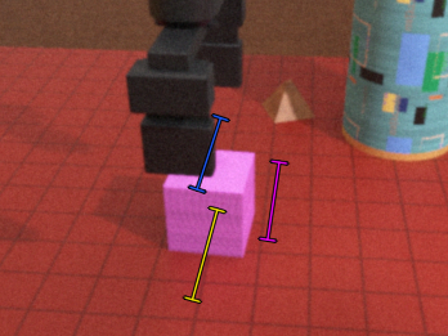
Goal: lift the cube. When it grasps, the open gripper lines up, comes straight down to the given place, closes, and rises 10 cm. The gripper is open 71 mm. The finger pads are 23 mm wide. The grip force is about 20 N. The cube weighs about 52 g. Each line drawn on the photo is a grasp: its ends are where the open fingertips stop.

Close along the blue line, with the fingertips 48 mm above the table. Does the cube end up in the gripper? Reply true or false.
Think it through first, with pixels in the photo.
Open fingertips: (197, 189) and (220, 117)
Way in: clear.
Between the pads: nothing. They close 10 mm short of it.
Answer: false
